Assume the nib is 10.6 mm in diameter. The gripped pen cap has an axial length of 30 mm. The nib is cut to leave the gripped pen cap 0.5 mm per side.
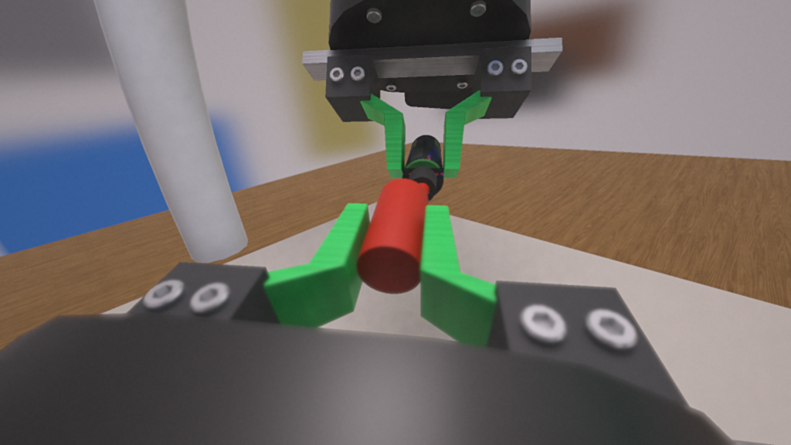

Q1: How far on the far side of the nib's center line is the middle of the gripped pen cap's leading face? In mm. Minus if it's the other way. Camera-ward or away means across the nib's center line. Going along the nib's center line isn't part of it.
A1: -1
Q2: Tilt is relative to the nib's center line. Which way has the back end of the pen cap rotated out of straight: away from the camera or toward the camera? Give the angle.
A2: Away from the camera, 10°
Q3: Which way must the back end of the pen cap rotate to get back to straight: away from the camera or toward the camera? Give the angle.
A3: Toward the camera, 10°
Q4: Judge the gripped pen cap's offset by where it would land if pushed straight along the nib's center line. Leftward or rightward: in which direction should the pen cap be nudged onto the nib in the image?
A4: Rightward
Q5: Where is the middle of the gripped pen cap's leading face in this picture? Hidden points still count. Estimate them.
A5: (403, 200)
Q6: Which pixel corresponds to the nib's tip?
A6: (420, 198)
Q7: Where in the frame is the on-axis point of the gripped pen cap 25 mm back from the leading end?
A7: (392, 256)
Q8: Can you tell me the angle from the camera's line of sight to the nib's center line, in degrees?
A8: 21 degrees
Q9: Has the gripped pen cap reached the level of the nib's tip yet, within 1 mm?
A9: No
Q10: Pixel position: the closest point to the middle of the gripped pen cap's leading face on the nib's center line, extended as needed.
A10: (420, 205)
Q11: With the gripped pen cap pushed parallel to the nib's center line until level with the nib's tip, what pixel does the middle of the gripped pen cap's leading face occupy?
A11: (405, 192)
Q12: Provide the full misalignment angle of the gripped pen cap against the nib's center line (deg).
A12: 10 degrees
